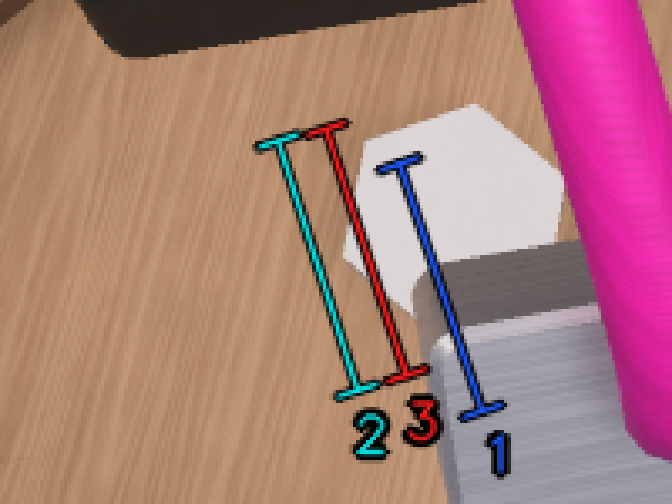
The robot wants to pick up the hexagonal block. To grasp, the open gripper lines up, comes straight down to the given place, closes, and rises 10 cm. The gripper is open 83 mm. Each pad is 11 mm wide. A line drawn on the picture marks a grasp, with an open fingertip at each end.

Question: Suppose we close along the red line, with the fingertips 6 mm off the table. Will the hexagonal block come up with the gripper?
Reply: No
